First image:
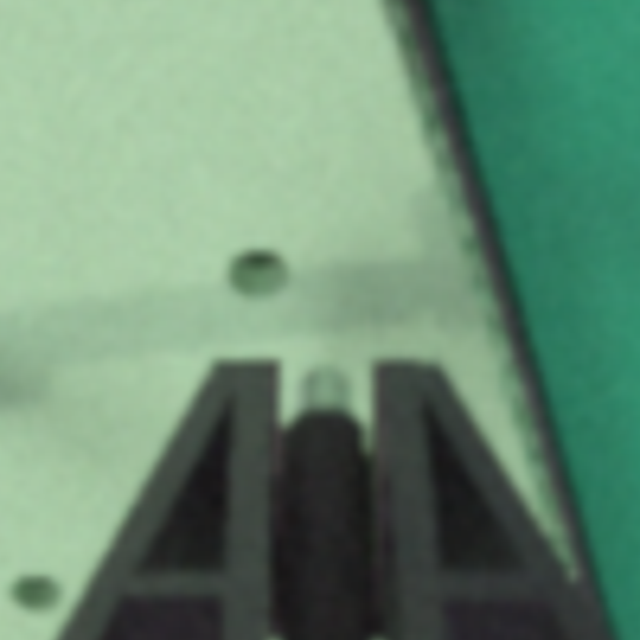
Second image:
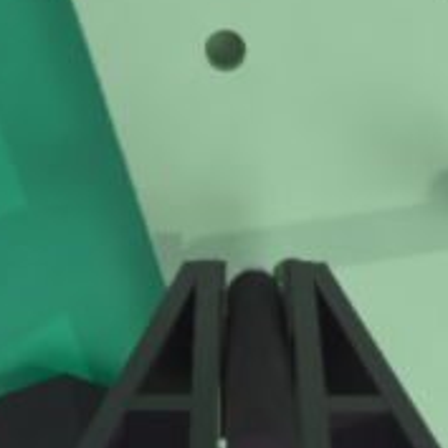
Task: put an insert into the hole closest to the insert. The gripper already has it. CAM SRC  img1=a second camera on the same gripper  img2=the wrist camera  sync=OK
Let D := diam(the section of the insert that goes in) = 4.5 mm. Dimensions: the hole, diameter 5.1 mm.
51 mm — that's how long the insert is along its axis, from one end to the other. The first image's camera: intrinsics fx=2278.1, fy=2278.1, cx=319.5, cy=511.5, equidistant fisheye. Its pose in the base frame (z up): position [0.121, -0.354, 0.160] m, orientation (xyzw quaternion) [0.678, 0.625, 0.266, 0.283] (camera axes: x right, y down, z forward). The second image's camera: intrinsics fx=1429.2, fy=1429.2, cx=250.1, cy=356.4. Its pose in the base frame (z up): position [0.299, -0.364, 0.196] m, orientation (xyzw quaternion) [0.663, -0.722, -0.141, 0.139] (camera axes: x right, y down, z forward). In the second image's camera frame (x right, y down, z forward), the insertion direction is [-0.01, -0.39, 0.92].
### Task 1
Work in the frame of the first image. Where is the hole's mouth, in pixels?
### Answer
(258, 274)
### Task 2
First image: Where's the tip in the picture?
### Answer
(323, 380)
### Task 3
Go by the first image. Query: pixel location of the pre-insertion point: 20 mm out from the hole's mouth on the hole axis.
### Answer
(255, 448)
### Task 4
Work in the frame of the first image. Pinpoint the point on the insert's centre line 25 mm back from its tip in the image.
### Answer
(326, 622)
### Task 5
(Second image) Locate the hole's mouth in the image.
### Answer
(291, 276)
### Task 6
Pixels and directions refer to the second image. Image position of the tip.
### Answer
(253, 277)
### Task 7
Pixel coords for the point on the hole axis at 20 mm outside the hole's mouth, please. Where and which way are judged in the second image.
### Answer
(298, 333)
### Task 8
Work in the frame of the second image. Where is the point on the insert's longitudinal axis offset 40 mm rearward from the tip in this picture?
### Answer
(259, 415)
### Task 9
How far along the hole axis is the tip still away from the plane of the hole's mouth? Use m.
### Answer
0.0092 m
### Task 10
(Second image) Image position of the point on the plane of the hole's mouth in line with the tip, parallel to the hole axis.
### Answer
(251, 253)
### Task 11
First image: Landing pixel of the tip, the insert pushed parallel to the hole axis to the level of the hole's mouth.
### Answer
(323, 303)
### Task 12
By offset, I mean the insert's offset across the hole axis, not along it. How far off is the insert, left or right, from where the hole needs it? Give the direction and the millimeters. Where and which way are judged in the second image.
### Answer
4.9 mm left
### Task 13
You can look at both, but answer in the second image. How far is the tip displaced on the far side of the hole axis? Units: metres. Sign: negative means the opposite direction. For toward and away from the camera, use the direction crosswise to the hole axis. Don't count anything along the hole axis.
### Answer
-0.0035
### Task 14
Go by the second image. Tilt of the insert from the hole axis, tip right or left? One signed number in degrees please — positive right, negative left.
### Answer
0
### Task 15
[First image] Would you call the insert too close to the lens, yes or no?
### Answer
No
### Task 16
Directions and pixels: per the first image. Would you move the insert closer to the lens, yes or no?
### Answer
Yes
